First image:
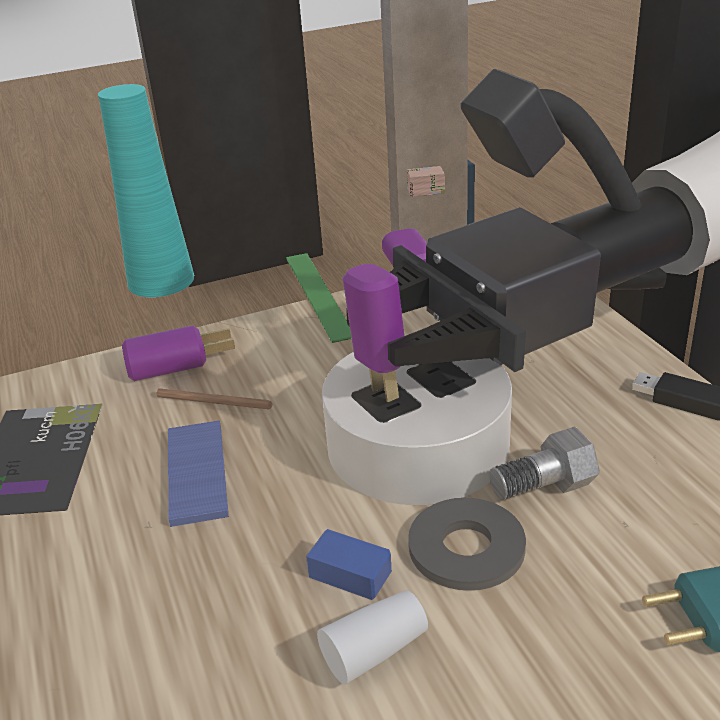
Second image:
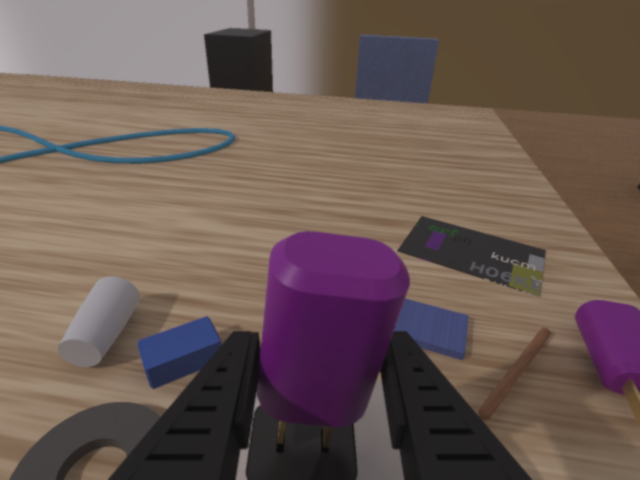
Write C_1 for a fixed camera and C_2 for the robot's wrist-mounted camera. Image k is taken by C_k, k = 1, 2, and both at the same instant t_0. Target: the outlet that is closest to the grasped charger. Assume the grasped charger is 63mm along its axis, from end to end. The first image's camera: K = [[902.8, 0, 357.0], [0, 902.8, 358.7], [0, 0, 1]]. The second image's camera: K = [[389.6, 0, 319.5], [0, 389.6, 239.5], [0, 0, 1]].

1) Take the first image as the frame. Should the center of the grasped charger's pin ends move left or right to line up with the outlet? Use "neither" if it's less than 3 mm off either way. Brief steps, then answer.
Tip at (385, 394), outlet at (385, 399)
Gap along the axis ≈ 2.9 mm
Pushed straight in, it lands at (385, 399)
Its miss has a component of 0.1 px left
Scale that way ≈ 2.09 px/mm
Offset = 0.1 / 2.09 = 0.0 mm
Answer: neither
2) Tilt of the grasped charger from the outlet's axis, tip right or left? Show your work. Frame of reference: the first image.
Tip at (385, 394)
50 mm back along its center line: (372, 300)
If it were straight, that would be at (380, 304)
The difference has a component of 7.4 px left
At about 2.23 px/mm, that's 7.4 / 2.23 = 3.3 mm
Its tail end leans asin(3.3 / 50) = 4° that way, so its tip points right
Answer: right
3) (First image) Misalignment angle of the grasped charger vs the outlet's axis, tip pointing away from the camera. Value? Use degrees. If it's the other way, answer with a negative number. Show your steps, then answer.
If it were straight, the grasped charger would be seen about 54° from end-on
It's seen about 59° from end-on
Its tail end leans 59 - 54 = 5° farther from the camera, so its tip points closer to the camera
Answer: -5
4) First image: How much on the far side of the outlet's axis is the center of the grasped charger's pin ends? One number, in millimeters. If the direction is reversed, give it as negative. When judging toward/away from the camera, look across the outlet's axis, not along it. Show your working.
The first image: tip at (385, 394), outlet at (385, 399)
The second image: tip at (303, 435), outlet at (302, 440)
Let g be the gap along the axis, d the offset away from the first image's camera, and s the offset to the right in the first image
s ≈ 0.0 mm
In the first image it looks 2.4 mm out along the axis: 0.81 g + 0.59 d = 2.4
In the second image it looks 0.1 mm across the axis (right is positive): 0.85 d - 0.53 s = 0.1
Solving: g = 2.9 mm, d = 0.1 mm
Answer: +0.1
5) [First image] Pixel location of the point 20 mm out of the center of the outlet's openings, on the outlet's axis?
(383, 365)
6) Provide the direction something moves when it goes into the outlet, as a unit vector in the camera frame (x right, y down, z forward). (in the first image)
[0.06, 0.83, 0.55]
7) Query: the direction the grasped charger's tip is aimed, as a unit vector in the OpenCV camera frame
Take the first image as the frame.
[0.13, 0.87, 0.47]
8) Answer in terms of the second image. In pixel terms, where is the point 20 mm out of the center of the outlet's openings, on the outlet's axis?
(303, 398)
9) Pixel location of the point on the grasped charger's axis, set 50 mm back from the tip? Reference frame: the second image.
(331, 304)
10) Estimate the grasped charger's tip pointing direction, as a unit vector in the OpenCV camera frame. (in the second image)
[-0.15, 0.83, 0.54]
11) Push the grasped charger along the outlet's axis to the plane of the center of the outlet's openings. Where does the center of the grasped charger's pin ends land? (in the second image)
(303, 440)
